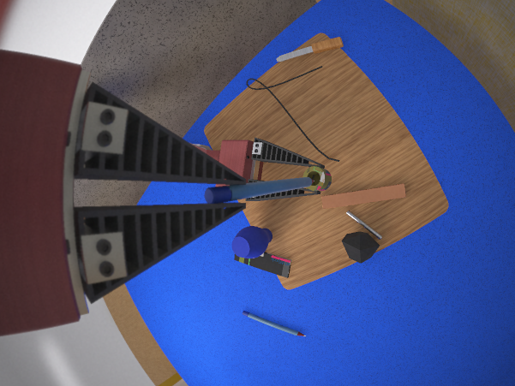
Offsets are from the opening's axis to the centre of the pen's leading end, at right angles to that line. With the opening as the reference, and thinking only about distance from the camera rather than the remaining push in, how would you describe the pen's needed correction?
Further from the camera
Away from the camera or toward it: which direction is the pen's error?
Toward the camera.
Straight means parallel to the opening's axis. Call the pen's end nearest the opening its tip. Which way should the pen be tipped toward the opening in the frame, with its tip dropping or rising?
dropping
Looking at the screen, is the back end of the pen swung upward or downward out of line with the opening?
downward
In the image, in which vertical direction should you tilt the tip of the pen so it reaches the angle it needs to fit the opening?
Down
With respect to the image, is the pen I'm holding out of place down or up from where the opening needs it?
down
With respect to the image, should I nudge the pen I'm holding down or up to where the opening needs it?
up
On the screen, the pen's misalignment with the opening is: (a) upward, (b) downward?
(b) downward
